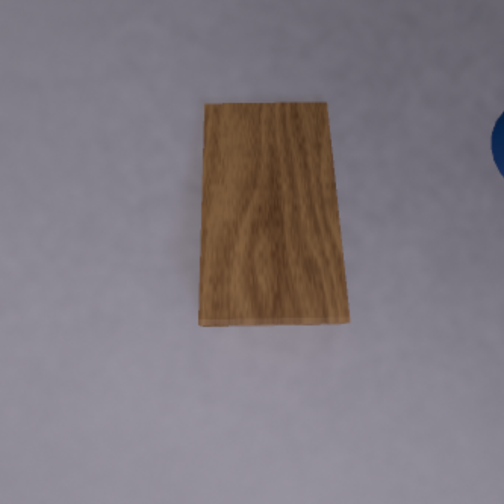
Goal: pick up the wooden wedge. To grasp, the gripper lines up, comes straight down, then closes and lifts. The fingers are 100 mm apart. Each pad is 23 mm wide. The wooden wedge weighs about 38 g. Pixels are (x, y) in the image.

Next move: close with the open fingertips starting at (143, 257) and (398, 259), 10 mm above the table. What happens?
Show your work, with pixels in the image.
Way in: clear.
The fingers overlap it by 9 mm from their tips.
Width at the pads: 54 mm
Once gripped, the pads press on it head-on.
Weight: about 38 g
Center of mass: (269, 233), 11 mm horizontally from the middle of where it's gripped
The pads can hold that.
Answer: It's held firmly, and lifts cleanly.
